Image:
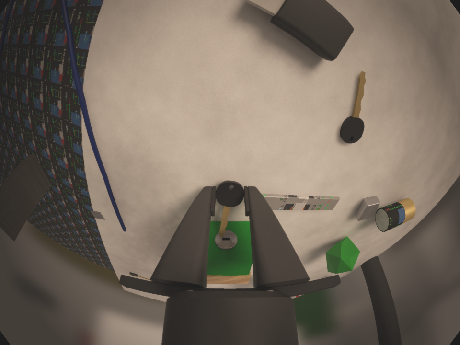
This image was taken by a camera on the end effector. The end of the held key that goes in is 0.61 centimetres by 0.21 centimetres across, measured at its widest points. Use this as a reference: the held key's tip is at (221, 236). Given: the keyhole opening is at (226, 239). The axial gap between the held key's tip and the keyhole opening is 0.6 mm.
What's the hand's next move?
Tilt the held key's back end 10° to the left and 16° nearer to the camera, pivoting on its tip. Shift the held key 3.5 mm to the right and 2.7 mm nearer to the camera. Then slide it straight in.
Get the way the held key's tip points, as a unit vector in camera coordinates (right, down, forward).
[-0.16, 0.92, 0.37]
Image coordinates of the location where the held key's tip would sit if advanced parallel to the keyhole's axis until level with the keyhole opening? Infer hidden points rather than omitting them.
(222, 236)
